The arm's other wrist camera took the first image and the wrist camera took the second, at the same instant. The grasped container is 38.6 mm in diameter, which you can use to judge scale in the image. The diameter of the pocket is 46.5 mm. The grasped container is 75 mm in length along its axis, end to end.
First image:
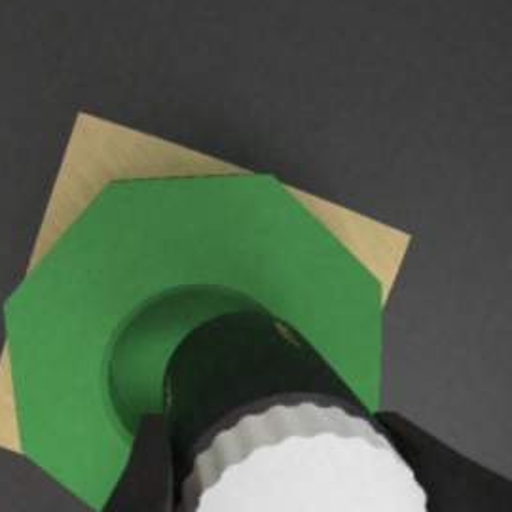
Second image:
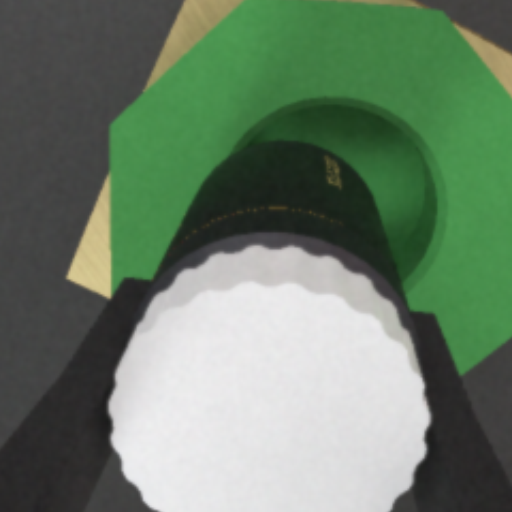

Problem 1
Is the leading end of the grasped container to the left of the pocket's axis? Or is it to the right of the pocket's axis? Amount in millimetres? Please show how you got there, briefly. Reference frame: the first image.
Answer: Leading end at (242, 388), pocket at (198, 381)
Gap along the axis ≈ 11.4 mm
Pushed straight in, it lands at (236, 374)
Its miss has a component of 38.1 px to the right
Scale that way ≈ 3.93 px/mm
Offset = 38.1 / 3.93 = 9.7 mm
Answer: right, 9.7 mm

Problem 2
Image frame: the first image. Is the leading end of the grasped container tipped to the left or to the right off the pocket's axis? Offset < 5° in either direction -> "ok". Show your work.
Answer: Leading end at (242, 388)
50 mm back along its center line: (279, 477)
If it were straight, that would be at (279, 477)
The difference has a component of 0.0 px to the right
At about 5.77 px/mm, that's 0.0 / 5.77 = 0.0 mm
Its tail end leans asin(0.0 / 50) = 0° that way
Answer: ok

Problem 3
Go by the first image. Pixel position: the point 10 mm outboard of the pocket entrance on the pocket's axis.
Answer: (201, 394)

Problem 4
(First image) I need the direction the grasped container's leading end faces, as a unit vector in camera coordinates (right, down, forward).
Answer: [0.00, -0.27, 0.96]

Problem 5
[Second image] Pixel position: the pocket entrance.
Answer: (331, 213)

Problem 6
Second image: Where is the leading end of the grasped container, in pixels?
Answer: (284, 232)

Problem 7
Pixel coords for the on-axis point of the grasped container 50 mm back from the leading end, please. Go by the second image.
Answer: (275, 339)

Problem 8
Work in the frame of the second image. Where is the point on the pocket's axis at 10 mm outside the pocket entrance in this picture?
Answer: (333, 227)

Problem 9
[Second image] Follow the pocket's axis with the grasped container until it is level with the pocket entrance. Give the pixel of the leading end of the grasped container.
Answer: (285, 216)
